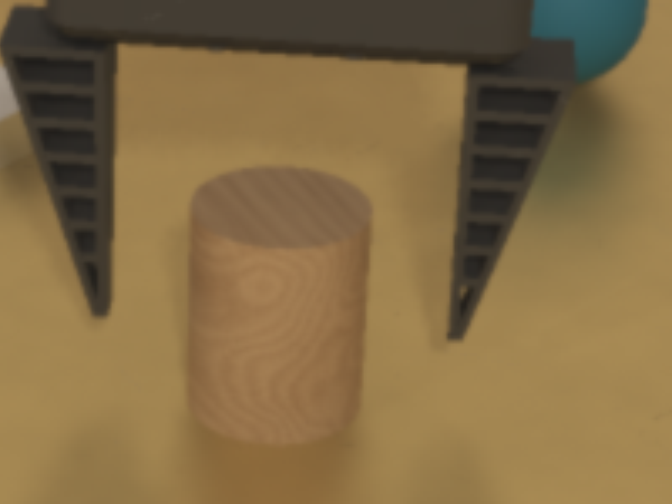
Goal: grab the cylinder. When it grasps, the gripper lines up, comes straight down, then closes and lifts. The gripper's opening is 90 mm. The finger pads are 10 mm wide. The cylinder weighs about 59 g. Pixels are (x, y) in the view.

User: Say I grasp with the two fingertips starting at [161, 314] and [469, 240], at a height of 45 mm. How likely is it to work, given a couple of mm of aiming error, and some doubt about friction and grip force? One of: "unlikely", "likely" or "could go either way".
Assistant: could go either way
